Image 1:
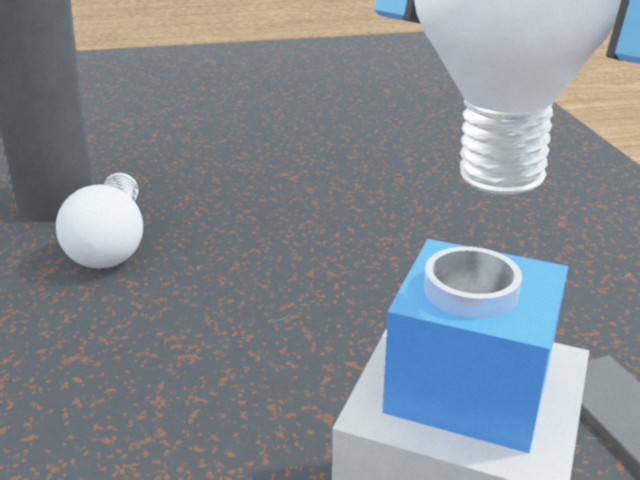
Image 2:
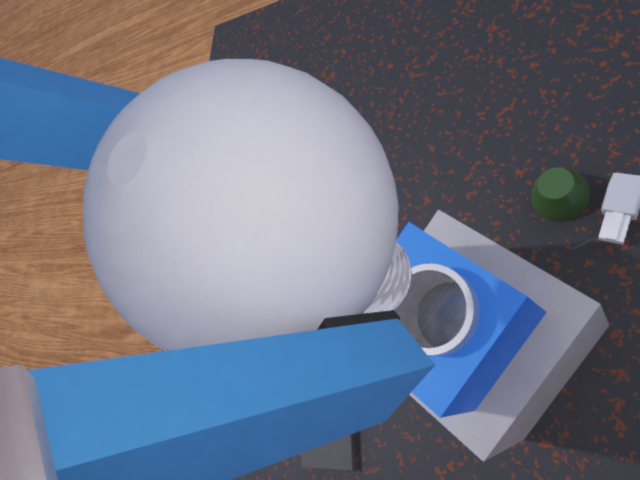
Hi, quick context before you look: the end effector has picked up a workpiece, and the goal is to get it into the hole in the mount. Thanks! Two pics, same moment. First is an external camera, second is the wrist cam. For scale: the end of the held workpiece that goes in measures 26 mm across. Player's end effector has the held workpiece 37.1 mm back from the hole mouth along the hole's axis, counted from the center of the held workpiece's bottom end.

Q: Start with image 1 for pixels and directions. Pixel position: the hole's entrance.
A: (473, 271)

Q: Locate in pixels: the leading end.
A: (502, 175)

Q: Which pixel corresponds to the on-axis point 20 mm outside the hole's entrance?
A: (479, 219)

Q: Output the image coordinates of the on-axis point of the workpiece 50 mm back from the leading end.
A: (515, 12)

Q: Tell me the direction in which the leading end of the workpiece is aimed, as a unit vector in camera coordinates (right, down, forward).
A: [0.05, 0.85, 0.52]

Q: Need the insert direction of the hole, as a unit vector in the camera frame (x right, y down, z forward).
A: [0.00, 0.87, 0.50]

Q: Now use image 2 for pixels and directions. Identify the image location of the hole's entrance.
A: (427, 308)

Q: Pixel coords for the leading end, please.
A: (371, 276)

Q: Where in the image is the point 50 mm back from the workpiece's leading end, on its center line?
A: (274, 230)

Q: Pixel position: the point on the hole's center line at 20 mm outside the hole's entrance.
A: (405, 300)

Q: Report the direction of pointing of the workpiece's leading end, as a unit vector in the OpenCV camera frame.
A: [0.49, 0.26, 0.84]

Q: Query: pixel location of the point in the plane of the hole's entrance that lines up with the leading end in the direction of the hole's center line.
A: (417, 295)

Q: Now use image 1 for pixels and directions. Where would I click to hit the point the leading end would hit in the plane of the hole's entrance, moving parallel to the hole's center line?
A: (488, 277)

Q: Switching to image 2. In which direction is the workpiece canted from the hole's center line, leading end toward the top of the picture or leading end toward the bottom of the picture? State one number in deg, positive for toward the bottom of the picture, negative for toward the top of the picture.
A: 2

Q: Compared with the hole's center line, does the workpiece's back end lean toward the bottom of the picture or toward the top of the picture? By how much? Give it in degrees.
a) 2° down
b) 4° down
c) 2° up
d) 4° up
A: c

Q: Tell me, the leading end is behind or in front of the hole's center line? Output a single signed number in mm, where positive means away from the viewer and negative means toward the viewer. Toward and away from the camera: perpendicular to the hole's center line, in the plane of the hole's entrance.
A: 4.9

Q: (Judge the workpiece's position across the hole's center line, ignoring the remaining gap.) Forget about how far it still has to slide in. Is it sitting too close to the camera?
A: No

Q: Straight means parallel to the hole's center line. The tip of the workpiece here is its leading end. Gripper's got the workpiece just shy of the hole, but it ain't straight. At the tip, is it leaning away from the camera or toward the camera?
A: Away

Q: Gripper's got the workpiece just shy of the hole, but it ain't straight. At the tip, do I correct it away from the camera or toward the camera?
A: Toward
